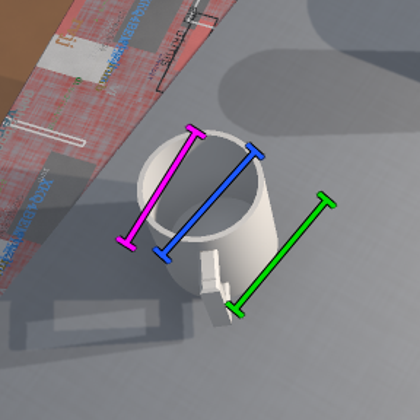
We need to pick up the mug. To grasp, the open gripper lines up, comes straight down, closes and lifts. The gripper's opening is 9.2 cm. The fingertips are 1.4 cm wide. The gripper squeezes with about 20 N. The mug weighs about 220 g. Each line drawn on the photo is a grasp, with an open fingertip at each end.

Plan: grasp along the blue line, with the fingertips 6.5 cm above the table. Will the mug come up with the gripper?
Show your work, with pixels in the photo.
Open fingertips: [162, 255] and [255, 151]
Way in: clear.
The fingers overlap it by 2.6 cm from their tips.
Width at the pads: 7.8 cm
Once gripped, the pads press on it head-on.
Weight: about 220 g
Center of mass: [213, 229], 0.9 cm horizontally from the middle of where it's gripped
The pads can hold that.
Answer: Yes
